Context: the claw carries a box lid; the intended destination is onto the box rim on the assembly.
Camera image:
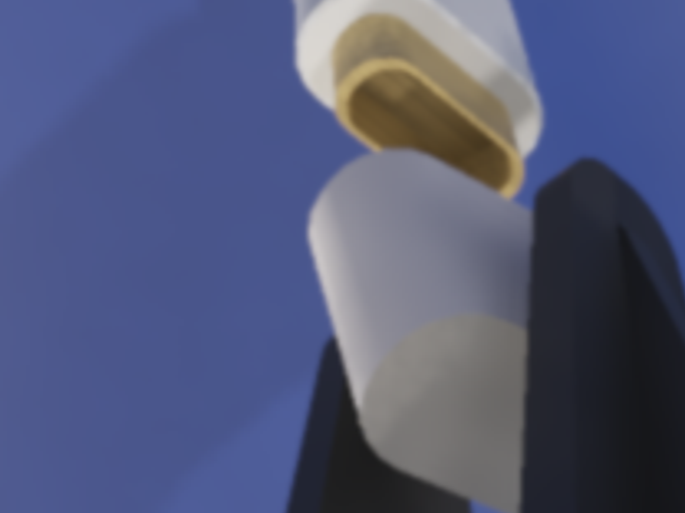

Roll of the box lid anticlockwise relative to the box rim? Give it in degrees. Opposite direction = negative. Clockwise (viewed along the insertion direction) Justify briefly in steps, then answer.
Across its leading end, its midline runs from [406, 311] to [494, 190]
Matched to the box rim, that would run from [397, 305] to [504, 196]
So it's rolled about 9° anticlockwise
So: 9
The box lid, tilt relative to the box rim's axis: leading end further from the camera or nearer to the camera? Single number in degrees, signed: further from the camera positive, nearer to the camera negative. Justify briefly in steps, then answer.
Leading end at [450, 251]
20 mm back along its center line: [500, 364]
If it were straight, that would be at [474, 387]
The difference has a component of 16.1 px nearer to the camera
At about 8.65 px/mm, that's 16.1 / 8.65 = 1.9 mm
Its rear end leans asin(1.9 / 20) = 5° that way, so its leading end points further from the camera
So: 5
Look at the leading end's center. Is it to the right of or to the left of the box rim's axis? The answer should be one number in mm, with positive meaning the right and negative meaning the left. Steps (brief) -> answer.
Leading end at [450, 251], box rim at [431, 139]
Gap along the axis ≈ 20.9 mm
Pushed straight on, it lands at [430, 139]
Its miss has a component of 1.2 px to the left
Scale that way ≈ 9.09 px/mm
Offset = 1.2 / 9.09 = 0.1 mm
So: -0.1
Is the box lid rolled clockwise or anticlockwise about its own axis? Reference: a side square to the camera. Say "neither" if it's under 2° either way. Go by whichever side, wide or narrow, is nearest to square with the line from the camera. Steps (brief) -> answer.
Across its leading end, its midline runs from [406, 311] to [494, 190]
Square to the camera, that would run from [378, 283] to [521, 219]
So it's rolled about 34° anticlockwise
So: Anticlockwise
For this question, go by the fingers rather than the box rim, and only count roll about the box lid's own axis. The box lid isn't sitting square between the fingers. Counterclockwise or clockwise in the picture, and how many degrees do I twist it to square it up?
Clockwise, 9°
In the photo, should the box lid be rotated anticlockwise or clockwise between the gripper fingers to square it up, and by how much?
It should be rotated 9° clockwise between the fingers.
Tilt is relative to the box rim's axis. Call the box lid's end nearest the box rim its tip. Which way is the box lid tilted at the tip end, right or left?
Left
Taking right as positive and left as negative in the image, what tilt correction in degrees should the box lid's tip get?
7°
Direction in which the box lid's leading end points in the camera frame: [-0.23, -0.44, 0.87]
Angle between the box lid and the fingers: 18°
